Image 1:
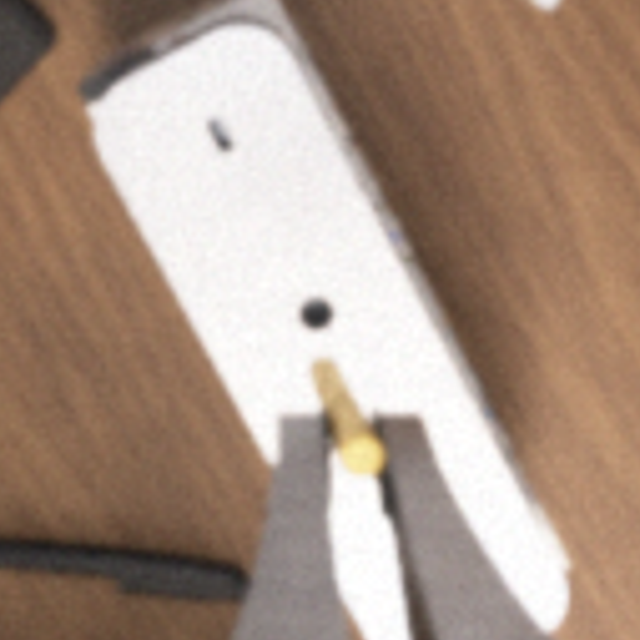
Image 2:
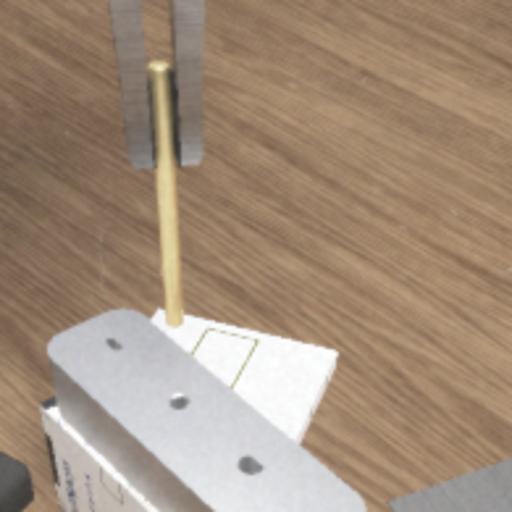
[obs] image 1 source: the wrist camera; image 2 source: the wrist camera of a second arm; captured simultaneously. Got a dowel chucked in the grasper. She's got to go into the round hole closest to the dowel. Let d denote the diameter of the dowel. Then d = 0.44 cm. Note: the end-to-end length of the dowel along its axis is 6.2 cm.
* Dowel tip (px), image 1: (323, 370)
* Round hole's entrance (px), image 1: (316, 314)
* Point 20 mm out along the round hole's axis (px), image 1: (321, 349)
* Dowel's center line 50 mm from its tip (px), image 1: (352, 436)
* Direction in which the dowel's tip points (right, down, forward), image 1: [-0.02, -0.14, 0.99]
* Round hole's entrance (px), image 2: (179, 401)
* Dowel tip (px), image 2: (174, 324)
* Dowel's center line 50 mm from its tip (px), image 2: (162, 120)
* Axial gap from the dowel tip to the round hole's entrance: 26.5 mm
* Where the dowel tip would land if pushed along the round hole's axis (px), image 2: (180, 404)
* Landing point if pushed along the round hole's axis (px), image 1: (316, 322)

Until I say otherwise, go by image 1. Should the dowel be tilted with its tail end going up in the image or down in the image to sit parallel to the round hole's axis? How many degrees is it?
Down, 8 degrees

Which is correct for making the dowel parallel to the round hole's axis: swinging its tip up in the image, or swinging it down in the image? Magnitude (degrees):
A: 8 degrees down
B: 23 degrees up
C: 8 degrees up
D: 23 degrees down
C

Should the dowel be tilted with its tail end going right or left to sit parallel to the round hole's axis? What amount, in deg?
Left, 1 degree
